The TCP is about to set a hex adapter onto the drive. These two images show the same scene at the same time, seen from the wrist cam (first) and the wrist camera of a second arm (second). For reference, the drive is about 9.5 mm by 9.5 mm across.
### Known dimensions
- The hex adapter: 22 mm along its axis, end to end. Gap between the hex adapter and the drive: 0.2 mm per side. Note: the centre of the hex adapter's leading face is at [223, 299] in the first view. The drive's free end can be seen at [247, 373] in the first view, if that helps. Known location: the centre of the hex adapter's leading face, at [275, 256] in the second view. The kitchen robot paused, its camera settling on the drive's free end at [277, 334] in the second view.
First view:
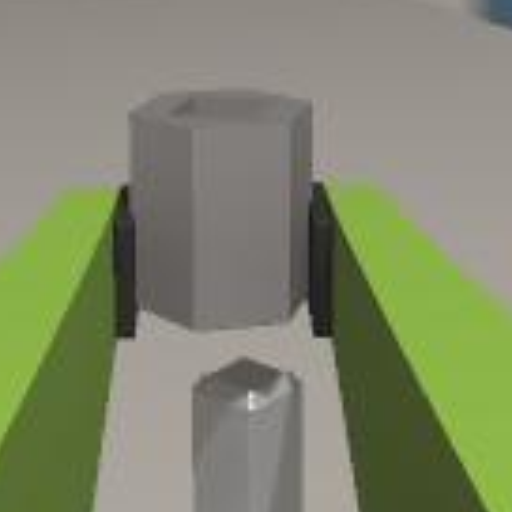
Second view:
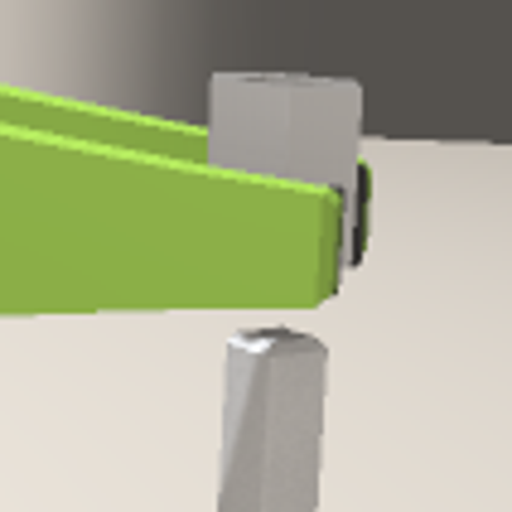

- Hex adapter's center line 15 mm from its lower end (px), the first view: [222, 169]
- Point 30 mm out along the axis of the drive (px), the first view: [245, 117]
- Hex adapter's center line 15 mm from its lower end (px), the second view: [282, 138]
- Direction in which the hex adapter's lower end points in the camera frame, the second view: [-0.06, 0.97, 0.22]
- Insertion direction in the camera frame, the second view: [-0.06, 0.97, 0.22]
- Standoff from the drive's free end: 9.4 mm
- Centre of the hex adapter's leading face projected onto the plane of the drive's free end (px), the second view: [271, 329]
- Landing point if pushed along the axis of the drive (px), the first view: [224, 378]
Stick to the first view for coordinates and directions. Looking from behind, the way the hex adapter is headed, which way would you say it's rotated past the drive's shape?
Counterclockwise.
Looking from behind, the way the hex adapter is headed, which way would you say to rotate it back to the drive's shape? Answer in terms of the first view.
Clockwise.
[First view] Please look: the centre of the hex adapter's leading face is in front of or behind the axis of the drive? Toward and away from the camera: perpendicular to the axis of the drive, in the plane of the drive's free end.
In front
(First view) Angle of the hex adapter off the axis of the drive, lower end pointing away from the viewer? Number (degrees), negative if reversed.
0
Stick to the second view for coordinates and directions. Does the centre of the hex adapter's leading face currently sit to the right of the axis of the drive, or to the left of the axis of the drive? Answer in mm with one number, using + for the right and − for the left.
-0.9
